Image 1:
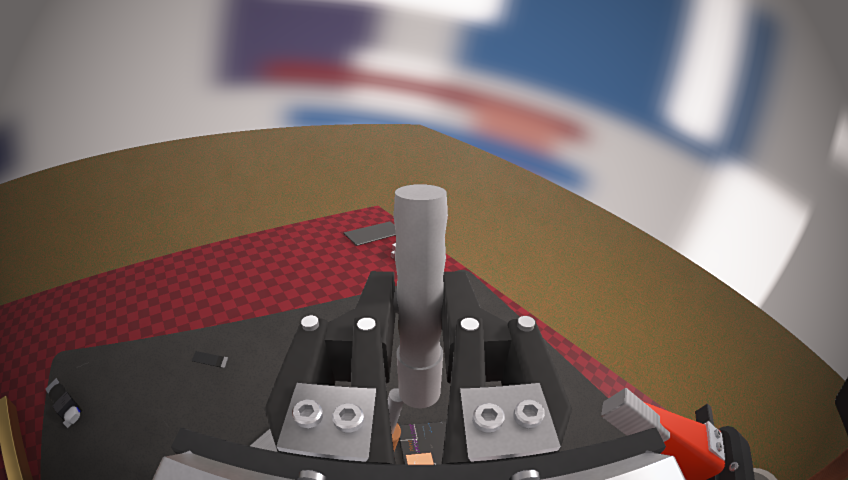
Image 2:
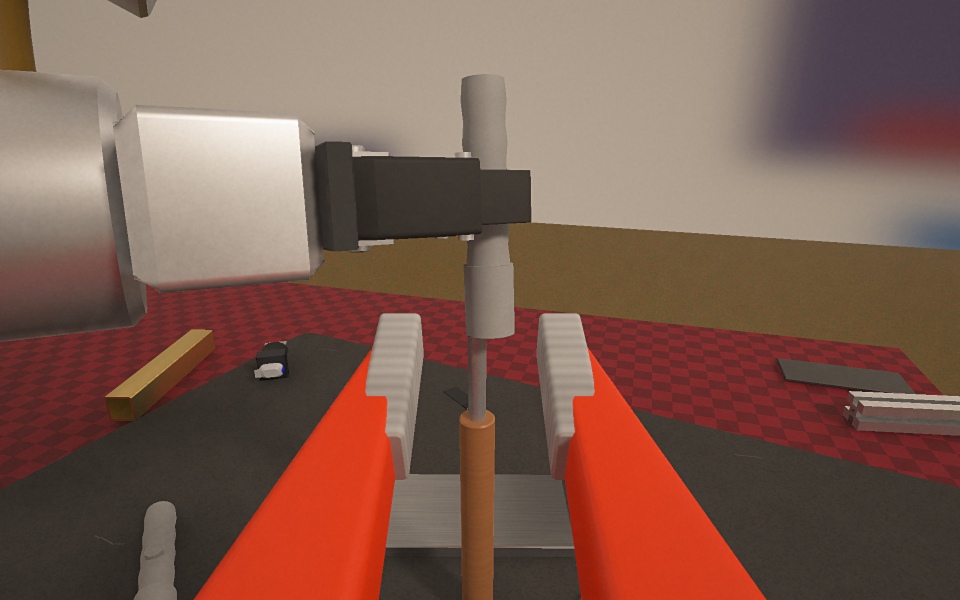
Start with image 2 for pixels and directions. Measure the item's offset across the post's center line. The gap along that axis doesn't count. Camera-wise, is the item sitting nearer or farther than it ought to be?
nearer

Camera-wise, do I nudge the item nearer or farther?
farther

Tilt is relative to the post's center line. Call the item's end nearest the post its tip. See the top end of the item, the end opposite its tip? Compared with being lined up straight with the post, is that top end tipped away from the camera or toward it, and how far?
Away from the camera, 11.5 degrees.

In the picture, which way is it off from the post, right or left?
right

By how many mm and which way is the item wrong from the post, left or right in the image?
4.8 mm right

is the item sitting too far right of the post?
yes

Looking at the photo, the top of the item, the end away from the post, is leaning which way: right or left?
left

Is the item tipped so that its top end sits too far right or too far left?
left
